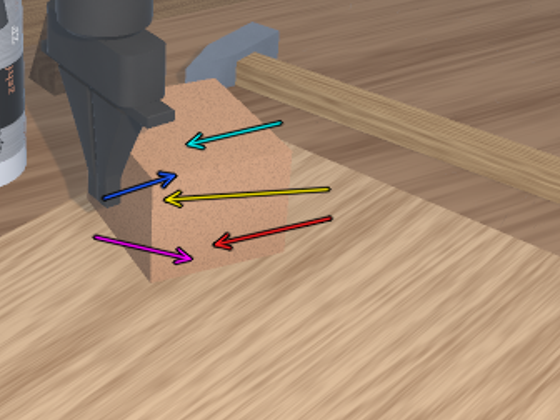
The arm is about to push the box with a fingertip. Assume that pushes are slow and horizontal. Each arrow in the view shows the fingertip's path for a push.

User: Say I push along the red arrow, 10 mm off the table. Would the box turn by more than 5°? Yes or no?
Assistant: Yes
